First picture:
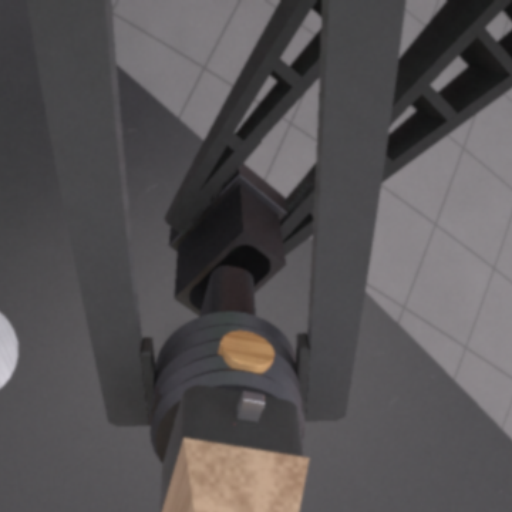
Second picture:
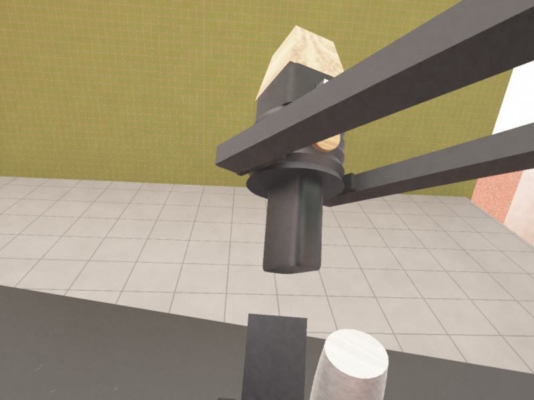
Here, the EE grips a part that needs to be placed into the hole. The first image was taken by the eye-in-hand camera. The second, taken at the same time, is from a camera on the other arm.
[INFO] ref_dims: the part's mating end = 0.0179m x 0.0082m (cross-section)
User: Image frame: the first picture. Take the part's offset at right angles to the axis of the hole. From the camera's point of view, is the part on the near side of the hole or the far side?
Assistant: The near side.
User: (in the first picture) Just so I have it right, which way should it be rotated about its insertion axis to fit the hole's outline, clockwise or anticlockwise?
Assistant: Clockwise
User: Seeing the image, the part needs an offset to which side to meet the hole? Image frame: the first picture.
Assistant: The right
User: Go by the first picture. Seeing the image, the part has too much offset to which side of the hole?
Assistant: The left
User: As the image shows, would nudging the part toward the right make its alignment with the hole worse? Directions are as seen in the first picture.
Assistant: No
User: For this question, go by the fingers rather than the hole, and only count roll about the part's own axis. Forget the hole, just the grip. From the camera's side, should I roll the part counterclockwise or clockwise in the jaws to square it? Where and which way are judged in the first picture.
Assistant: counterclockwise
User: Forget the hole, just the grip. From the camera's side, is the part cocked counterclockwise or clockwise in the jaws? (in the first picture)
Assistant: clockwise
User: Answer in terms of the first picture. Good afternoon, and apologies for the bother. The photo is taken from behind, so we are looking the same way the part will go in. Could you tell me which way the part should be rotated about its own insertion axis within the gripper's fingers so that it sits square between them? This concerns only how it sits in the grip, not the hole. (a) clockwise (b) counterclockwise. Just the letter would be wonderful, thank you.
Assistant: b
